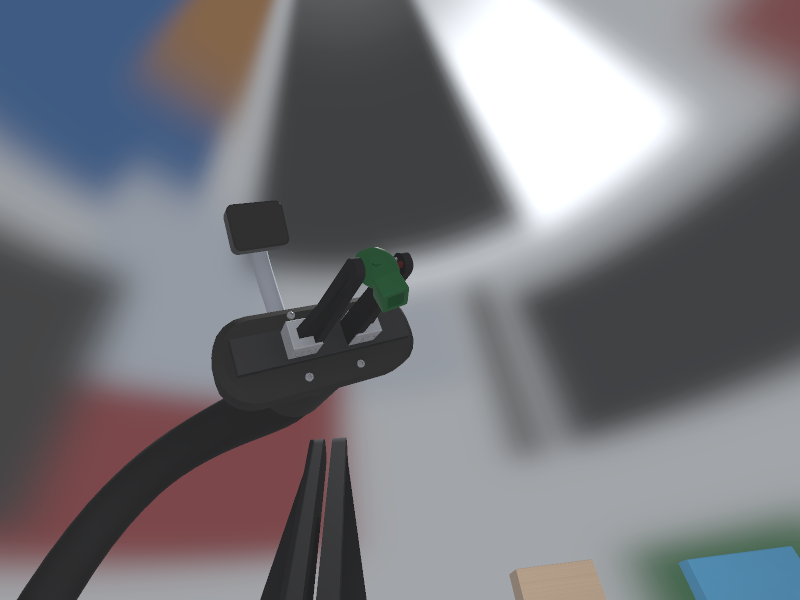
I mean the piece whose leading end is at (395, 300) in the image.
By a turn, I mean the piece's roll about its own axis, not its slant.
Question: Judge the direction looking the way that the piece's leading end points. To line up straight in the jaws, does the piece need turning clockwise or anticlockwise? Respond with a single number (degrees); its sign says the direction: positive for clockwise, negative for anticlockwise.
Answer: -16.7
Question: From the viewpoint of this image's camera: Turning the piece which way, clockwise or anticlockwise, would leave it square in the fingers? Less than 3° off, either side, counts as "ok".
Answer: clockwise
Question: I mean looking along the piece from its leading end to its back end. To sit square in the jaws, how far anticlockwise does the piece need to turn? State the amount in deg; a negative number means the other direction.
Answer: -16.7
